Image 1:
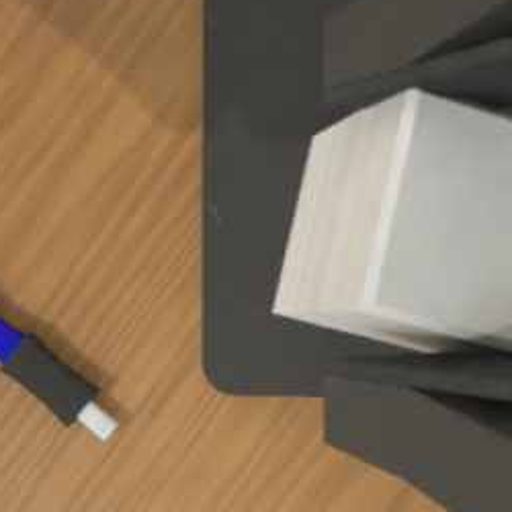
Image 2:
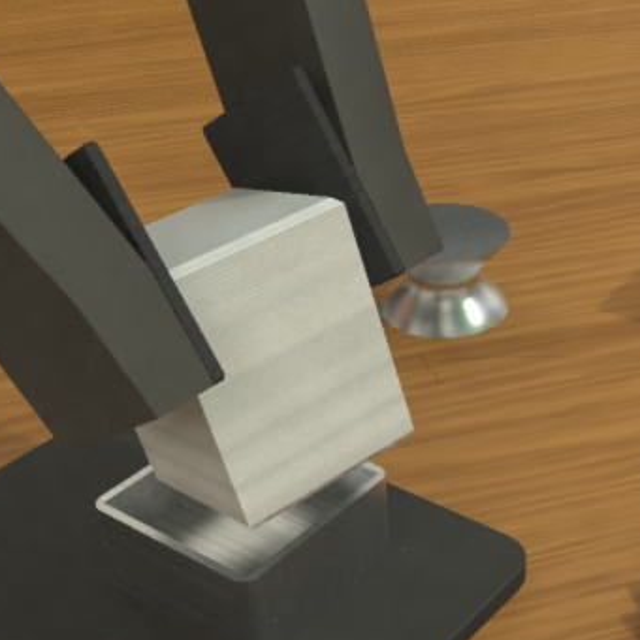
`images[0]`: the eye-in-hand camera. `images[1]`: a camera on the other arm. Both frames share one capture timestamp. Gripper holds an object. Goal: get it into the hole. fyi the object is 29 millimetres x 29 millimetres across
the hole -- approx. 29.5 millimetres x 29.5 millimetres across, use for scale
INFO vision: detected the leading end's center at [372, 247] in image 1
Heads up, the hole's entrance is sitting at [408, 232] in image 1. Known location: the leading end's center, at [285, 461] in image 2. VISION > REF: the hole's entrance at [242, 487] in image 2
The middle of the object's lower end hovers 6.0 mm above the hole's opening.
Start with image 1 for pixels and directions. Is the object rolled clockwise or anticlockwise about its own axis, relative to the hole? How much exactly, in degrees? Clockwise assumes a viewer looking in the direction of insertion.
13.6° clockwise

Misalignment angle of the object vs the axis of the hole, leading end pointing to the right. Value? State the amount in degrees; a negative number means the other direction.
-16.3

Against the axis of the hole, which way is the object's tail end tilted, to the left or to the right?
right

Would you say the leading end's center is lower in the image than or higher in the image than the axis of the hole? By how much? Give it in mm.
2.9 mm lower

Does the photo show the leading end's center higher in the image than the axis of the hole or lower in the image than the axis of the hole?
lower

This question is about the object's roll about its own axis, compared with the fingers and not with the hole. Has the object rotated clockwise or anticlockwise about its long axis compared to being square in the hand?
clockwise

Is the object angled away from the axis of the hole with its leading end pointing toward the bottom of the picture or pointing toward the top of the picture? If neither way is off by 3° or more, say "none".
none

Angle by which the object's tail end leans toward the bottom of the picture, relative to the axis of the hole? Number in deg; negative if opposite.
-1.3

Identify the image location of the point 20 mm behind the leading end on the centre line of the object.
[429, 237]

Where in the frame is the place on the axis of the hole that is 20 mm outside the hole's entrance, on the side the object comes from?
[431, 222]

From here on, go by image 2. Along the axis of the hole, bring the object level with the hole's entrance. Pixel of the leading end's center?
[288, 493]

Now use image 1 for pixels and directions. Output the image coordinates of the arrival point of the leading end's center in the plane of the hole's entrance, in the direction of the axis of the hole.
[368, 249]

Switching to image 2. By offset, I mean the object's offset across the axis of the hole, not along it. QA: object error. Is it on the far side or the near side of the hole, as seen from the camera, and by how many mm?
Near side, 3.0 mm

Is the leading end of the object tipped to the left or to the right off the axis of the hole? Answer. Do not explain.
right

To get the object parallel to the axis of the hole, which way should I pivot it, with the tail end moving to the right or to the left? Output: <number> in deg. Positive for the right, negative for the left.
12.0
